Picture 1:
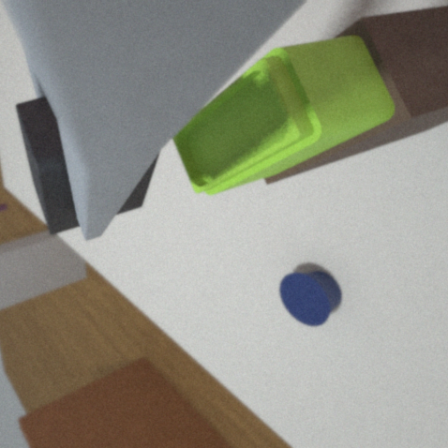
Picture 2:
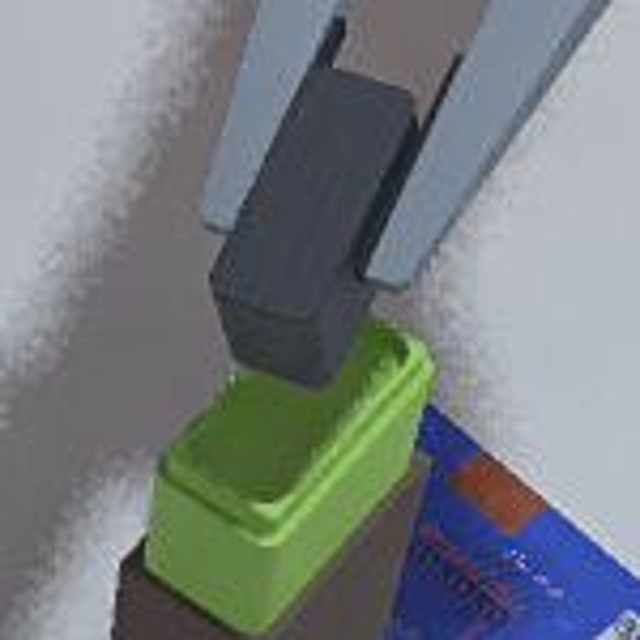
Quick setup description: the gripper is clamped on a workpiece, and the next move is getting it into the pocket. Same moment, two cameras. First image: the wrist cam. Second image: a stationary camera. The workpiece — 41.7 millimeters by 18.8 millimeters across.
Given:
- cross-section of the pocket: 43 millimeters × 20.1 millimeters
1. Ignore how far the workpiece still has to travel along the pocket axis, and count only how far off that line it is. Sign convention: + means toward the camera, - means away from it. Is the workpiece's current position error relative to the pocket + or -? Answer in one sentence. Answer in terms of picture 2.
The error is -.

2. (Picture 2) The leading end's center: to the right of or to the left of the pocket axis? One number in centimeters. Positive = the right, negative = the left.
0.06

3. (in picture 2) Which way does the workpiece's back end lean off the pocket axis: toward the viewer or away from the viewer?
Toward

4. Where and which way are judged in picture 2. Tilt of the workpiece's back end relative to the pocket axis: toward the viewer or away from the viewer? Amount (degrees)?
Toward, 14°

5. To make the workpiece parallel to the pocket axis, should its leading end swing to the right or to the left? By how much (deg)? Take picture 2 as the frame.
Left, 10°

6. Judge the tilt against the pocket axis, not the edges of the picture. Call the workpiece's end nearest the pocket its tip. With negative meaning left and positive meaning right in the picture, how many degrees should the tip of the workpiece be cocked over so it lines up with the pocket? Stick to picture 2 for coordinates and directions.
-10°

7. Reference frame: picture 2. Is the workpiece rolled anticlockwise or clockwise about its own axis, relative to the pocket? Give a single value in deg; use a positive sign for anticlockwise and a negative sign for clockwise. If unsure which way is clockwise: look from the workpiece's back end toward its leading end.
12

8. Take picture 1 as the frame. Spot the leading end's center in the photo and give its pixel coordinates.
(138, 148)

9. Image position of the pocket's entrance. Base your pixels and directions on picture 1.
(223, 135)

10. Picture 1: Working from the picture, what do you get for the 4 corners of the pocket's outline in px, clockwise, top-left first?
(173, 136), (261, 63), (293, 134), (195, 190)

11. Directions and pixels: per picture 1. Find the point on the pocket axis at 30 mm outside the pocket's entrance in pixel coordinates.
(141, 157)

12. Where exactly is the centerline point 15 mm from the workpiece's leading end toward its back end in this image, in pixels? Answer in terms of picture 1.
(84, 164)

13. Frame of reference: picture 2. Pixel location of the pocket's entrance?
(298, 398)

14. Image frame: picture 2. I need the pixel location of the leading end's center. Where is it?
(328, 267)

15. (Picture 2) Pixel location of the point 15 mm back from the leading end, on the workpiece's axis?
(319, 228)

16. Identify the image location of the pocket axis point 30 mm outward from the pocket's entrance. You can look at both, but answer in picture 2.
(318, 296)

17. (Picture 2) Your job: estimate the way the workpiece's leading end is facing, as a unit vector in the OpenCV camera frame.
[0.26, 0.23, 0.94]

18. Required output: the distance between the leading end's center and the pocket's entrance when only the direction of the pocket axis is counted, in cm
3.24 cm

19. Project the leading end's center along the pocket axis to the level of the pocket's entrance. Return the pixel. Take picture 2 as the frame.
(306, 378)

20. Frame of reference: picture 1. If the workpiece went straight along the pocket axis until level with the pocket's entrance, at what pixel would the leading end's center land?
(230, 125)
